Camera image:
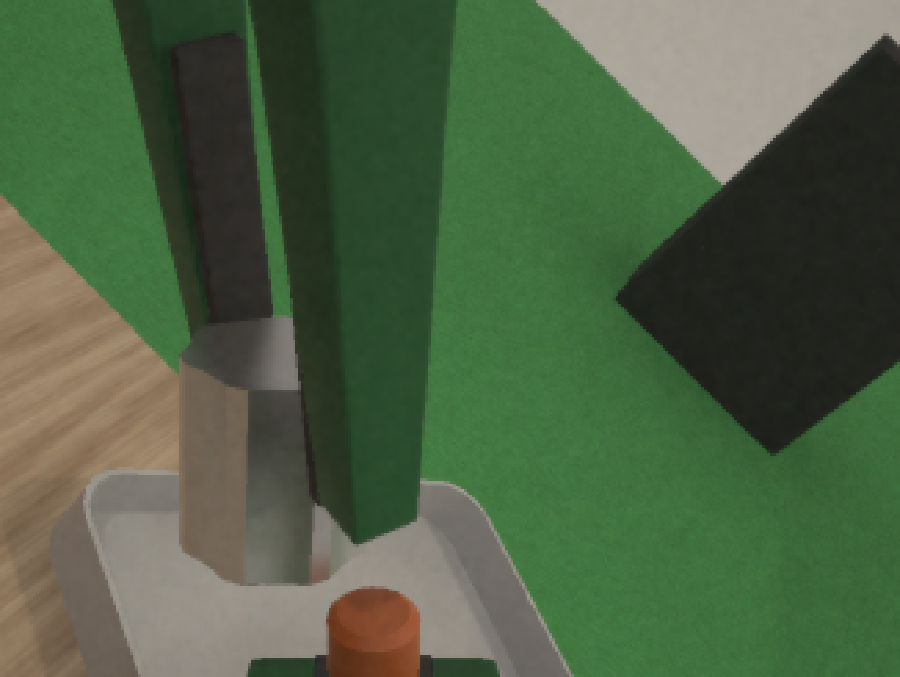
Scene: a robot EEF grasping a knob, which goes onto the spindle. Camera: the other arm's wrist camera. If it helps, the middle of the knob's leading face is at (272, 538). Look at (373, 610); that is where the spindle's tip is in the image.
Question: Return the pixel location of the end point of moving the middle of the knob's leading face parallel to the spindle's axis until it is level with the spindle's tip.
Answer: (273, 550)
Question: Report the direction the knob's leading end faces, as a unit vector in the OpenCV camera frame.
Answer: [-0.06, 0.90, 0.43]
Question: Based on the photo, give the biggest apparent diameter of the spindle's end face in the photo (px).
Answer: 73 px
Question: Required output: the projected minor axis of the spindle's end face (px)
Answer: 50 px
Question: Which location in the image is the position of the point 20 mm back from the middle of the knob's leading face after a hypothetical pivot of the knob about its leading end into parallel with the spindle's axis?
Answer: (262, 366)
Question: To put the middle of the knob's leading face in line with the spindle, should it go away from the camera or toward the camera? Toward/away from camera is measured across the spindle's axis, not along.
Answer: Toward
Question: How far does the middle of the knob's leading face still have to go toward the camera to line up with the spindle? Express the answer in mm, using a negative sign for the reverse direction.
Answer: 9
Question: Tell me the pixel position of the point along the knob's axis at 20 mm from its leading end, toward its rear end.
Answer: (280, 353)
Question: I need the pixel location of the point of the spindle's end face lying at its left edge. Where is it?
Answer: (336, 612)
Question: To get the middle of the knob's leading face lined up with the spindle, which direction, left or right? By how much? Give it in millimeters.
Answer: Right, 10 mm
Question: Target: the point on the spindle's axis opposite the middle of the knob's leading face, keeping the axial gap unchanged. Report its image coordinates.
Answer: (373, 598)
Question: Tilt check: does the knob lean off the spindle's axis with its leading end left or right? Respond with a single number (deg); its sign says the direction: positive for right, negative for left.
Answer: -5
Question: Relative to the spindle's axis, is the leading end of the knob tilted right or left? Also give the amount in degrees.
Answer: Left, 5 degrees
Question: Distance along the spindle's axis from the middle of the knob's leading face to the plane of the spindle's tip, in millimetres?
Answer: 2 mm
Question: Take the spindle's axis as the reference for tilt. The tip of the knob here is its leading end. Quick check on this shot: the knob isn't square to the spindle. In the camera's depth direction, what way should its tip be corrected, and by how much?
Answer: Away from the camera, 8°
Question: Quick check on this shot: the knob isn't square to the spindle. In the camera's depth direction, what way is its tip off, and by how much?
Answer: Toward the camera, 8°
